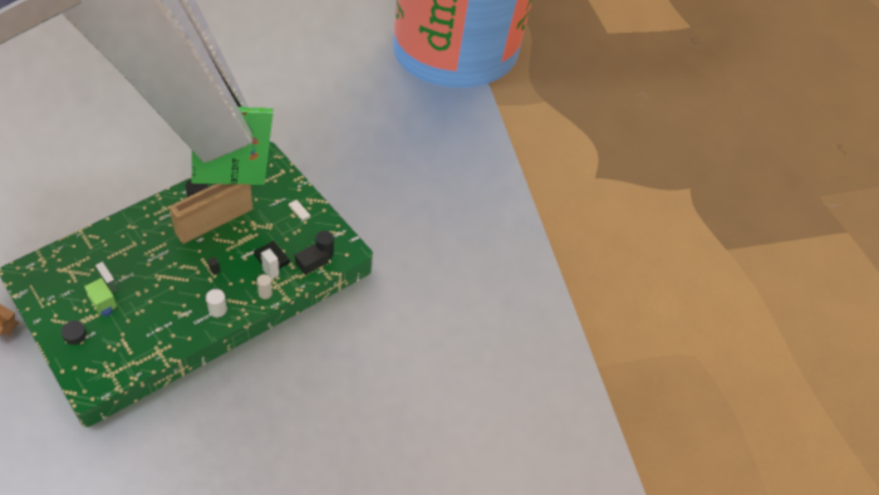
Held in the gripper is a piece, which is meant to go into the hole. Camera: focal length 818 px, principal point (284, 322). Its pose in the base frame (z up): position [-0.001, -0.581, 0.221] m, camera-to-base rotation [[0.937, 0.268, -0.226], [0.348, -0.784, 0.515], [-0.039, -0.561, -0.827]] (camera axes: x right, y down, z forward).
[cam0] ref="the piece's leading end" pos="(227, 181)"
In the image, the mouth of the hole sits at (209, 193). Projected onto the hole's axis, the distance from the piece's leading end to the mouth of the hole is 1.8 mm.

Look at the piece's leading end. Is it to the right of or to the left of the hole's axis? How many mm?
6.5 mm right
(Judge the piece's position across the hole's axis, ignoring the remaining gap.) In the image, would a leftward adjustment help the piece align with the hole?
Yes
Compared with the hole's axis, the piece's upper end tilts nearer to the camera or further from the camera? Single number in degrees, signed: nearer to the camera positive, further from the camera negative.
+3
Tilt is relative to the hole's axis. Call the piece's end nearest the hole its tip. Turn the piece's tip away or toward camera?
toward
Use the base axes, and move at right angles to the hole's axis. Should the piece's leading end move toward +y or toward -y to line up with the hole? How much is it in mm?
5.1 mm -y
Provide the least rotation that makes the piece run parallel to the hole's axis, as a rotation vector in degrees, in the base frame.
[1, -8, 0]
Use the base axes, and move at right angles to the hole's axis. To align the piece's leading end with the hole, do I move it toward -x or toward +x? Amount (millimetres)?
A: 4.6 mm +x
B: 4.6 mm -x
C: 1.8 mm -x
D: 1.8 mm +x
B
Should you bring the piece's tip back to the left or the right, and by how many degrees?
The right, 8°
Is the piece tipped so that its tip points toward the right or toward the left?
Its tip points toward the left.
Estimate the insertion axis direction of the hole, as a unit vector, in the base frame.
[0.00, 0.00, -1.00]
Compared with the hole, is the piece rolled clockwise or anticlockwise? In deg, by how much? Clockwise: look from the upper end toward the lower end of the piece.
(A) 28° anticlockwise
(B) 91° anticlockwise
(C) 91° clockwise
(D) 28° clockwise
D
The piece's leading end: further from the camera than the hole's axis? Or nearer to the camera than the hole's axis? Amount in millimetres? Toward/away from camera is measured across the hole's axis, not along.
2.2 mm further
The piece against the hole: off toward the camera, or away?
away
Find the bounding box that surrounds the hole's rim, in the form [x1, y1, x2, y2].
[175, 175, 243, 211]
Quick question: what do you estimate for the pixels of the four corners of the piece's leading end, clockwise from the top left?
(191, 178), (263, 180), (264, 185), (191, 183)
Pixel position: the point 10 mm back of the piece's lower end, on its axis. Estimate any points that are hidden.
(229, 160)
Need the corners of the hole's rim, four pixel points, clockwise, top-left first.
(175, 206), (239, 175), (243, 180), (178, 211)
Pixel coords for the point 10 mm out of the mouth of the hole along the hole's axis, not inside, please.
(206, 171)
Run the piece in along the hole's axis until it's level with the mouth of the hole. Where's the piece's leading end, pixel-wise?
(228, 185)
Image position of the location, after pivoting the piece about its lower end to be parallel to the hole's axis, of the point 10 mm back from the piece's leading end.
(224, 159)
